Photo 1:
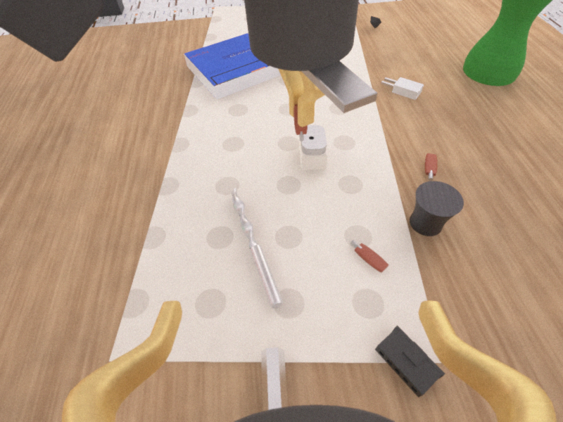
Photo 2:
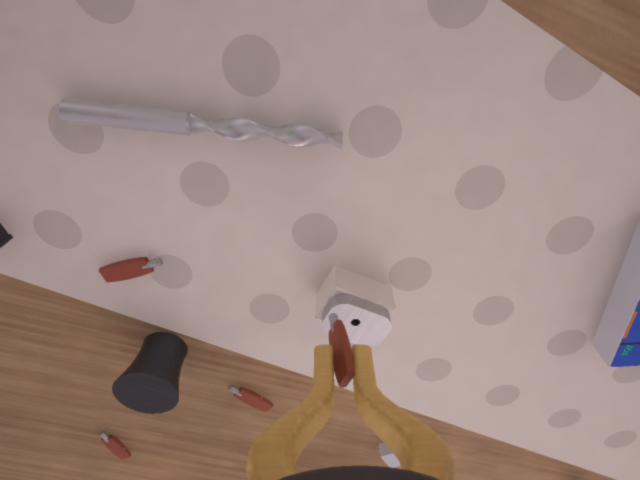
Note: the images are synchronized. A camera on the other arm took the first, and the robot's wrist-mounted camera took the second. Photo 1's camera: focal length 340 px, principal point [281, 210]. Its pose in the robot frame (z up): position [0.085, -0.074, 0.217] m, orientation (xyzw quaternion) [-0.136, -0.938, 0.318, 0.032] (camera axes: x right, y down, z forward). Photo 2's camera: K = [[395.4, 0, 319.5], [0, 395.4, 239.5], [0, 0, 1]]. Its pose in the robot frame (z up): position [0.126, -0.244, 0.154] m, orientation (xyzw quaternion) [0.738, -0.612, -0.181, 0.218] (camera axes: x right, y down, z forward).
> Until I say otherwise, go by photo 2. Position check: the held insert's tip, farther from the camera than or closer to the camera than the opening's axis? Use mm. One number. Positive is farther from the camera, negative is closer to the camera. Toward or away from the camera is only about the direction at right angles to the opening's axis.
-16.5
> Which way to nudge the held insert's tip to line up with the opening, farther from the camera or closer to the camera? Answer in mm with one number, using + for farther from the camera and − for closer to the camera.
16.5
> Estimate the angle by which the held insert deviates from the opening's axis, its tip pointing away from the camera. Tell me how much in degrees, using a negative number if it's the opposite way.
-0.9
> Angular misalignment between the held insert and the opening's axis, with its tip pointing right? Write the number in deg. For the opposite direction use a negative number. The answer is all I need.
-7.2
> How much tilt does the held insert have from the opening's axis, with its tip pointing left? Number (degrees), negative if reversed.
7.2
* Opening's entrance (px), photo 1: [311, 137]
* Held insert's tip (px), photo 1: [301, 140]
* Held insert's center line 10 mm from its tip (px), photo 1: [301, 129]
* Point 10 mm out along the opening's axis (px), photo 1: [312, 128]
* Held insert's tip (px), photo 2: [332, 316]
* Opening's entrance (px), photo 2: [355, 322]
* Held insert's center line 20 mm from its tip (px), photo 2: [341, 355]
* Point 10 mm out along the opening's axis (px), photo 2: [357, 339]
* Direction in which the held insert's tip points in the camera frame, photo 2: [-0.13, -0.54, 0.83]
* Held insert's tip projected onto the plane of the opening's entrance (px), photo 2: [332, 295]
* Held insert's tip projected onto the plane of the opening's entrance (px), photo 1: [301, 151]
